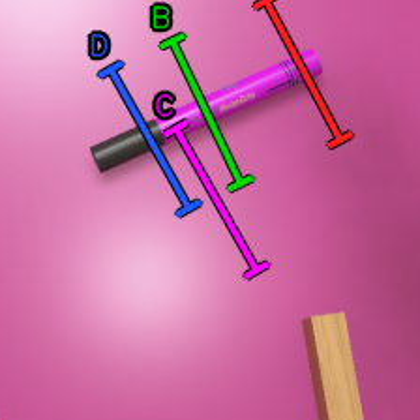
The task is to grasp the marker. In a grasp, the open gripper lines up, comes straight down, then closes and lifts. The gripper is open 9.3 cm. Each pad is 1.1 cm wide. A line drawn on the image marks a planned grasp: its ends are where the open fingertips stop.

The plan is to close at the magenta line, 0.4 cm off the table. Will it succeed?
No.
